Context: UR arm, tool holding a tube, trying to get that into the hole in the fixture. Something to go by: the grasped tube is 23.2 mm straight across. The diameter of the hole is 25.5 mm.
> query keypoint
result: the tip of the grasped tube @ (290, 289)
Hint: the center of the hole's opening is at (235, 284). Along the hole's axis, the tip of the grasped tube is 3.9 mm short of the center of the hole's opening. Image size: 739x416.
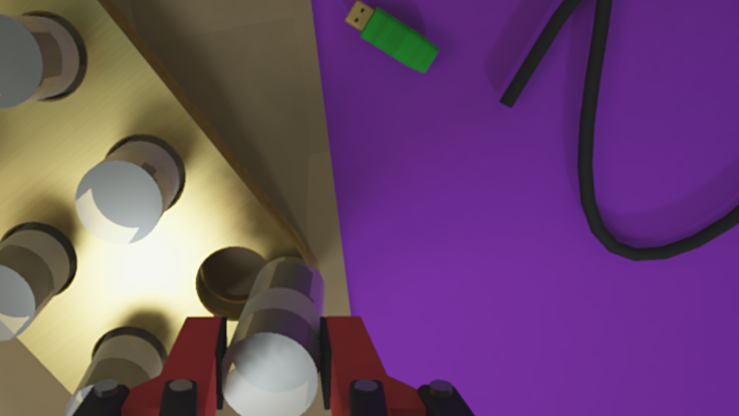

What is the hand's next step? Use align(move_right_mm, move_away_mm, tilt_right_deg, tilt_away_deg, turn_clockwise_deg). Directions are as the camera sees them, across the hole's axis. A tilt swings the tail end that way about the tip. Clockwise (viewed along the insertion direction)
align(-18.2, 0.4, 6, 2, 0)

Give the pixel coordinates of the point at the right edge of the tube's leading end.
(321, 292)

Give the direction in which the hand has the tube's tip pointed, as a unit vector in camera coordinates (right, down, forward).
[0.10, -0.23, 0.97]

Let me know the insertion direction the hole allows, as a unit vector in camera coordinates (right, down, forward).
[0.00, -0.28, 0.96]

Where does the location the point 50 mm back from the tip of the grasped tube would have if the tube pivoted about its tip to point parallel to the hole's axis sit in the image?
(294, 359)

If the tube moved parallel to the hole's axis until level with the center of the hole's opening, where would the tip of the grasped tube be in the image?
(289, 285)

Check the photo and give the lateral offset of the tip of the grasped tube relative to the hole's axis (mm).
18.2 mm
